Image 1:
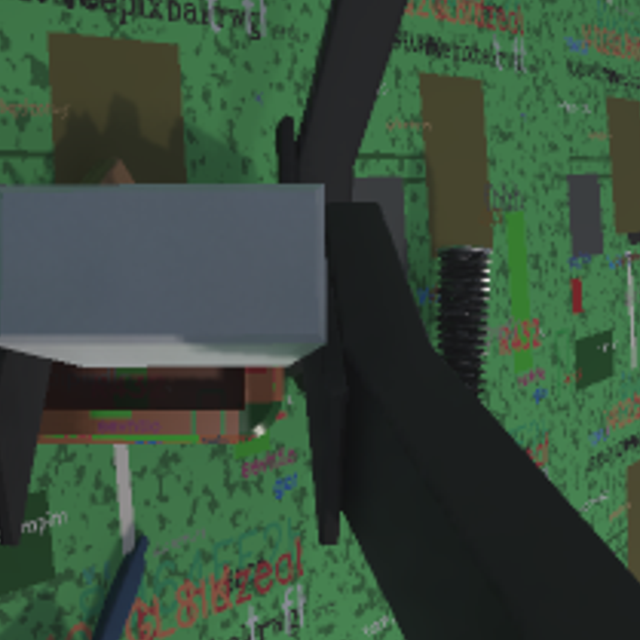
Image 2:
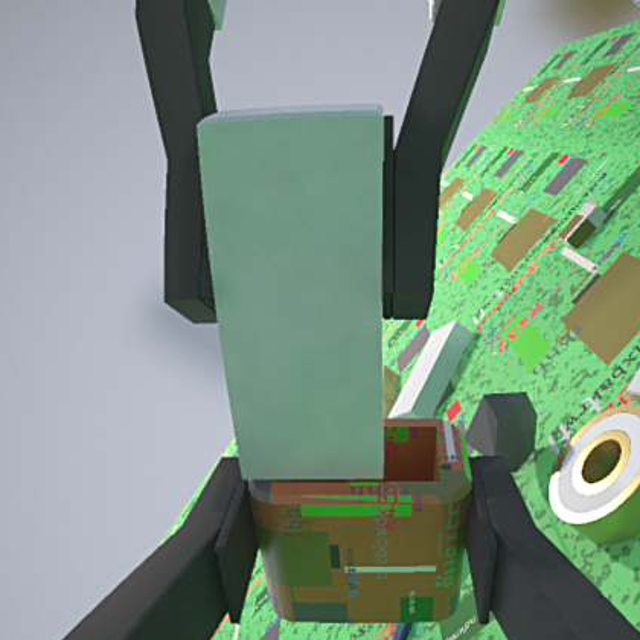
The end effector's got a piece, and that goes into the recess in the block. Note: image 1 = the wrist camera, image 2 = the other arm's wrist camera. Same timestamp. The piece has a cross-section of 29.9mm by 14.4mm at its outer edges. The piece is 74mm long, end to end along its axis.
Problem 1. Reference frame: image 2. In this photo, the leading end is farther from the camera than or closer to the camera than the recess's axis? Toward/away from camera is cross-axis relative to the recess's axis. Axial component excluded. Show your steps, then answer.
Leading end at (315, 461), recess at (358, 452)
Gap along the axis ≈ 0.1 mm
Pushed straight in, it lands at (315, 461)
Its miss has a component of 6.2 px closer to the camera
Scale that way ≈ 2.7 px/mm
Offset = 6.2 / 2.7 = 2.3 mm
Final answer: closer
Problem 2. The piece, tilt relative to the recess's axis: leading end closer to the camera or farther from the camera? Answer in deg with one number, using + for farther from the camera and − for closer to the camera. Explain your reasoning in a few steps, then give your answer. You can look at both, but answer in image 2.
If it were straight, the piece would be seen about 53° from end-on
It's seen about 53° from end-on
Its rear end leans 53 - 53 = 0°
Final answer: 0
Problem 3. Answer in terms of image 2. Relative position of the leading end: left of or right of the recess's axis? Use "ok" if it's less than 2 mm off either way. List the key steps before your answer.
Leading end at (315, 461), recess at (358, 452)
Gap along the axis ≈ 0.1 mm
Pushed straight in, it lands at (315, 461)
Its miss has a component of 44.1 px left
Scale that way ≈ 4.52 px/mm
Offset = 44.1 / 4.52 = 9.8 mm
Final answer: left
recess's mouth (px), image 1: (120, 339)
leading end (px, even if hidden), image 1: (185, 317)
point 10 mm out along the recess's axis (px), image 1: (114, 336)
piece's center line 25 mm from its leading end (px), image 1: (178, 304)
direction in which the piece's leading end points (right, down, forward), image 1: [-0.05, 0.14, 0.99]
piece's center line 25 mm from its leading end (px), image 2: (306, 359)
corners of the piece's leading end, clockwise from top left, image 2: (256, 444), (379, 443), (379, 479), (247, 479)
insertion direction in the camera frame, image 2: [-0.02, 0.80, 0.60]
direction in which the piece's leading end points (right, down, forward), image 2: [-0.02, 0.80, 0.60]
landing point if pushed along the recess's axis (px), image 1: (185, 317)
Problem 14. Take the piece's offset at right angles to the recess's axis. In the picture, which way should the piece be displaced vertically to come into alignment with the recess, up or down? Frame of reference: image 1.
Down
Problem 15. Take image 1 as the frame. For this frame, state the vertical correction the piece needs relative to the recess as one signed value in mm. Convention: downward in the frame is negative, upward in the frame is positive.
-3.4 mm
